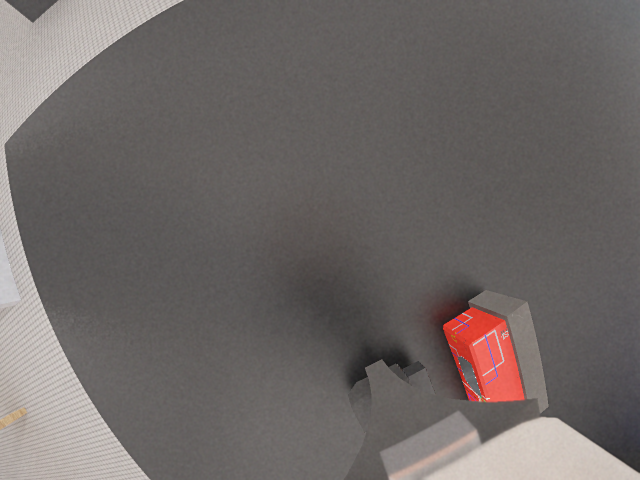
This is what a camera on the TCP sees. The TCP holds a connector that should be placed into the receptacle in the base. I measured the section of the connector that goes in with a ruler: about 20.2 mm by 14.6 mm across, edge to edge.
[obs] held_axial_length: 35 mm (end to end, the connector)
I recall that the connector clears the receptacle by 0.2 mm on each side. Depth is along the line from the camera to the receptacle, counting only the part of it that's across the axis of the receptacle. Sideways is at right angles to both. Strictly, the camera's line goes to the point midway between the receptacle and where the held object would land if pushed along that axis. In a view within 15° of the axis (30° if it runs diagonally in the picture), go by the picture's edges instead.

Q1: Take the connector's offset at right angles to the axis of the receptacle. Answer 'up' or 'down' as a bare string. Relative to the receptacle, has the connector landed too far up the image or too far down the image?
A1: up
